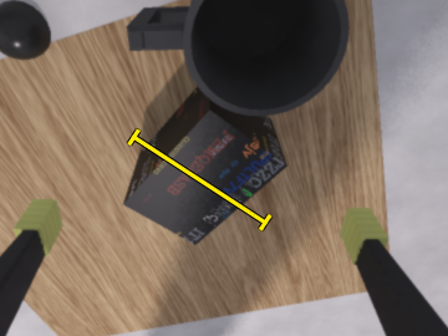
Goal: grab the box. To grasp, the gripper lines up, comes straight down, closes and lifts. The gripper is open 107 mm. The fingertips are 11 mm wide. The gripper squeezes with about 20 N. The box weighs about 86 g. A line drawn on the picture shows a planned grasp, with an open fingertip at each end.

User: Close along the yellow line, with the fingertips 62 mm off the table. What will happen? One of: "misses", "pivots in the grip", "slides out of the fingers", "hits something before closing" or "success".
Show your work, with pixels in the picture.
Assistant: Open fingertips: (133, 137) and (265, 222)
Way in: clear.
Between the pads: nothing. They close 3 mm short of it.
Answer: misses
